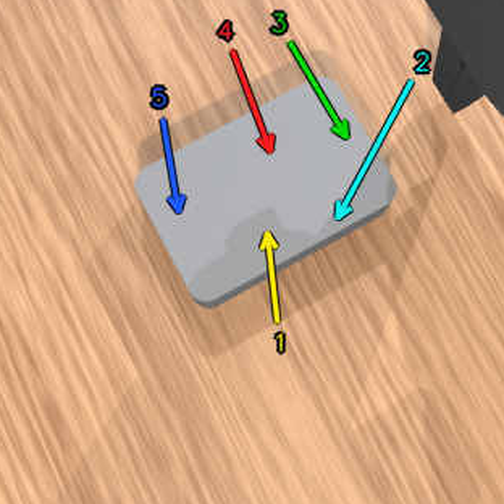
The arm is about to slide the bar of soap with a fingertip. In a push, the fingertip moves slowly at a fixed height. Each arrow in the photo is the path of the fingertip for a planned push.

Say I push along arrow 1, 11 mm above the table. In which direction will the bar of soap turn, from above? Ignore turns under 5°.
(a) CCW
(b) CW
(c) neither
c

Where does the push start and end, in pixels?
From (277, 321) to (267, 234)
